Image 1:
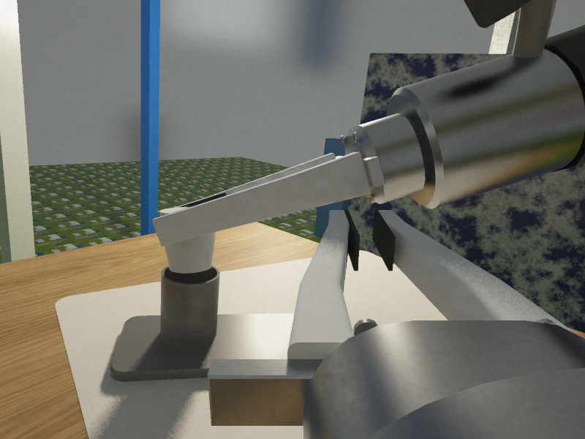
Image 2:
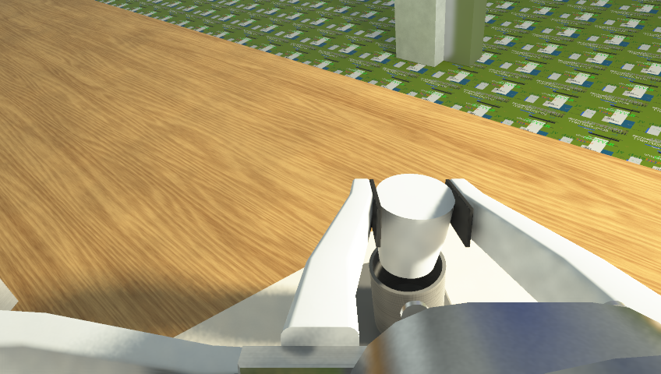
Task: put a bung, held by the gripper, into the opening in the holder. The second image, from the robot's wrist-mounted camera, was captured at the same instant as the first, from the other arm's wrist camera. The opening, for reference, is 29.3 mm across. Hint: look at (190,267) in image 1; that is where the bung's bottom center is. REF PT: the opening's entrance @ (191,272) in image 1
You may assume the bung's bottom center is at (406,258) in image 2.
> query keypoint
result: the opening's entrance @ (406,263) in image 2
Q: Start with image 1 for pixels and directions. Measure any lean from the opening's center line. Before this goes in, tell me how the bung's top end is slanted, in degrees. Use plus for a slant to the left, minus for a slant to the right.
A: +4°

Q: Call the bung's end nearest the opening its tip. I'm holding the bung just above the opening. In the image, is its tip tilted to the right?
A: Yes

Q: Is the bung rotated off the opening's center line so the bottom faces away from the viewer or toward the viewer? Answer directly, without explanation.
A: Toward

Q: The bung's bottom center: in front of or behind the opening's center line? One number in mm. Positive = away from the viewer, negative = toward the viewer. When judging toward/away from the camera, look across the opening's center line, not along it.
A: 0.1
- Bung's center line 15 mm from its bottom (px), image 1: (189,241)
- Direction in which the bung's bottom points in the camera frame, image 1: [0.01, 0.99, 0.15]
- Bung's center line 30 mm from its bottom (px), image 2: (414,200)
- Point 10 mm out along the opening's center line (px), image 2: (406,247)
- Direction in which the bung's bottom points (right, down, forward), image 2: [0.00, 0.82, 0.57]
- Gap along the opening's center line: 3.0 mm
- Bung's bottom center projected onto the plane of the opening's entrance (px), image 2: (407,263)
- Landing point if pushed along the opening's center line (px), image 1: (190,272)
